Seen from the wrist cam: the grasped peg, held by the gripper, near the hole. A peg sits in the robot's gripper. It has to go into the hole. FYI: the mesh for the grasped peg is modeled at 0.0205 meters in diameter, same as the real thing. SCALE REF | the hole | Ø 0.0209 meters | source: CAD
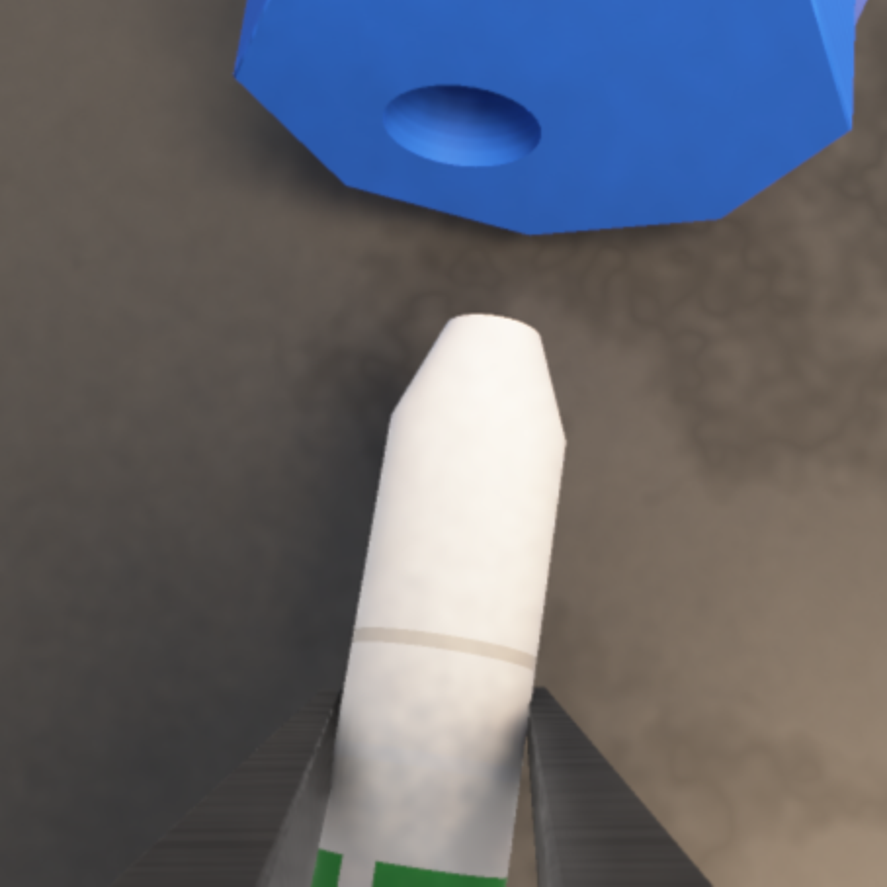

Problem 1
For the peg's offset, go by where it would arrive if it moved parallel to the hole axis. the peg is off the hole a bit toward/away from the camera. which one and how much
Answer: toward, 7 mm
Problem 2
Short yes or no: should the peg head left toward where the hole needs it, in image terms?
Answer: Yes
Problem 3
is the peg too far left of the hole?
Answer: no
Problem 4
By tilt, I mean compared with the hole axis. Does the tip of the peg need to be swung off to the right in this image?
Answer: No.
